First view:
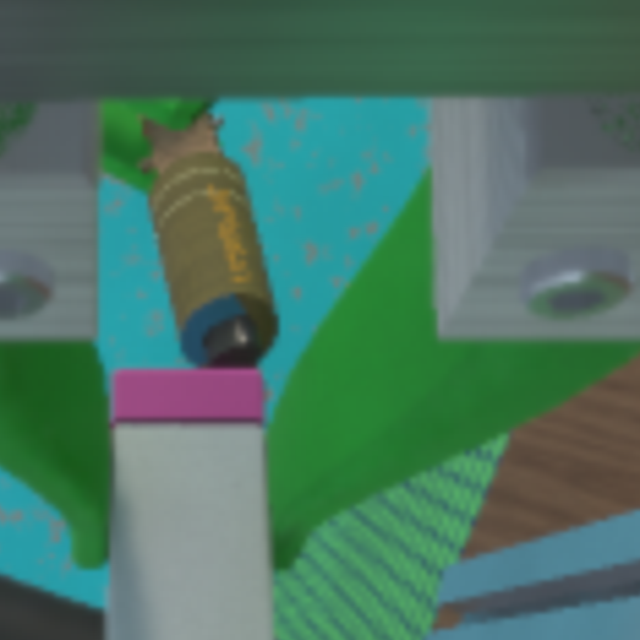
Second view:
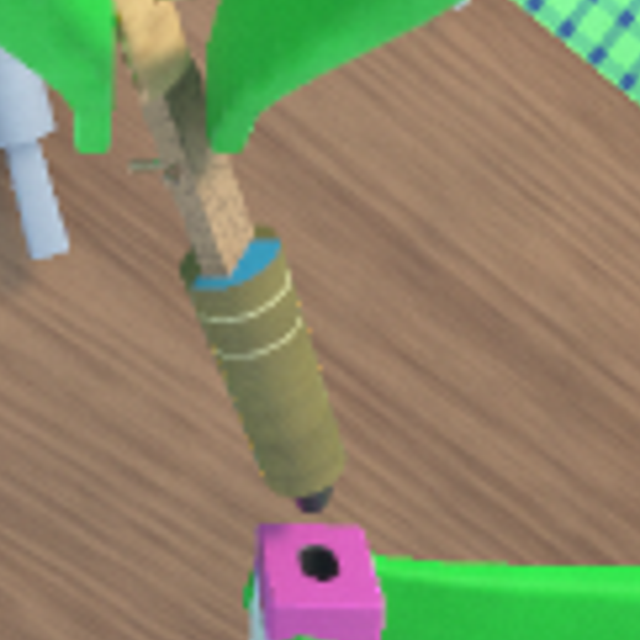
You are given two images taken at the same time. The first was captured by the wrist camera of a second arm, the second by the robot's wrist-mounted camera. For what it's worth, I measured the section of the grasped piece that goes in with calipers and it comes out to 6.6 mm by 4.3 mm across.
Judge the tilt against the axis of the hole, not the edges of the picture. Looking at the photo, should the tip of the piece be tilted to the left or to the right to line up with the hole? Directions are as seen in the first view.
To the left.
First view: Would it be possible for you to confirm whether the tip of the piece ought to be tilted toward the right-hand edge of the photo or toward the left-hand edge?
It ought to be tilted toward the left-hand edge.
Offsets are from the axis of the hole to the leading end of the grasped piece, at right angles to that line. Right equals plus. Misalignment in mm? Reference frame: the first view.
6 mm
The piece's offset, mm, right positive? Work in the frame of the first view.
6 mm
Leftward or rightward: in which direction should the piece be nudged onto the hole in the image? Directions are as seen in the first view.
Leftward
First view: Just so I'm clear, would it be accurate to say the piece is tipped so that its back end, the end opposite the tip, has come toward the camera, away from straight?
No
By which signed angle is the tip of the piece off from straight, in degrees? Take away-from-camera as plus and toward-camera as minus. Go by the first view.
-19°
